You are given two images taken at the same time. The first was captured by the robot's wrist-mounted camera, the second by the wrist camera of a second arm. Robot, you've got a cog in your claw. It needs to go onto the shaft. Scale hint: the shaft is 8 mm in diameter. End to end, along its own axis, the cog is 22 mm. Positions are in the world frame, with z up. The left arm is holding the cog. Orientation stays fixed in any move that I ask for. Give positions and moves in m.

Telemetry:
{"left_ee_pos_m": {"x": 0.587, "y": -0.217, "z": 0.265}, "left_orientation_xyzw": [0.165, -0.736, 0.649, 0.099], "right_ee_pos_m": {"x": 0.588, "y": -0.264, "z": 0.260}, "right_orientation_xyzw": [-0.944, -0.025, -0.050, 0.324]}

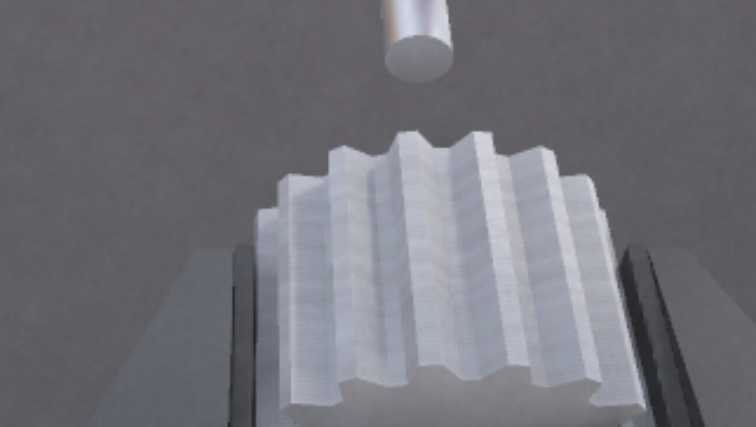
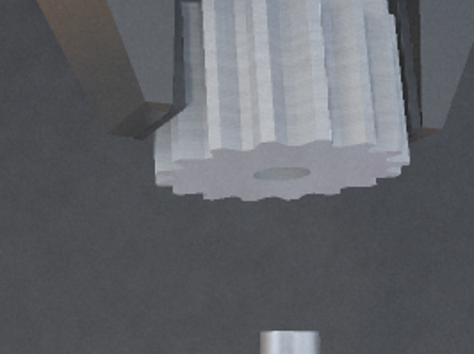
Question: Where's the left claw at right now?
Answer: {"x": 0.587, "y": -0.217, "z": 0.265}
